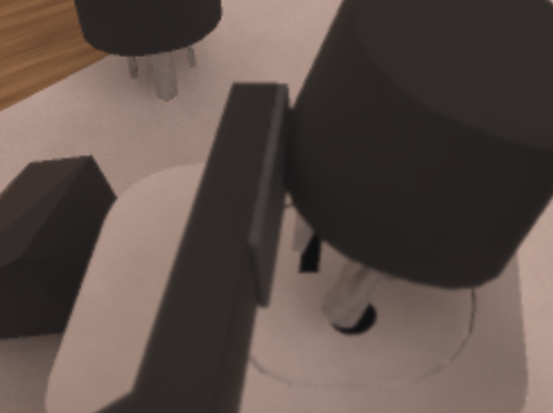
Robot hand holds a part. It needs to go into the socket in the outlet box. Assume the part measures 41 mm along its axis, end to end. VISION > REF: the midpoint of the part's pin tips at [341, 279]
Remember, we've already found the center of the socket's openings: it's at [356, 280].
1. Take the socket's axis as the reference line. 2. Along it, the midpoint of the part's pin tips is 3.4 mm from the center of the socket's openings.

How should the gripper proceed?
Swing the part's upper end 24.8° left, pivoting on its tip. Move the part 1.8 mm right and 2.5 mm to the far side. Then guide it straight in.
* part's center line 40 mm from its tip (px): [481, 33]
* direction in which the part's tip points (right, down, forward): [-0.42, 0.75, 0.51]
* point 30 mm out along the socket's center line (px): [343, 100]
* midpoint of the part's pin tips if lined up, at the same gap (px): [355, 263]
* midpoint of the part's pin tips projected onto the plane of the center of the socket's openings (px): [343, 297]
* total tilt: 24.8°
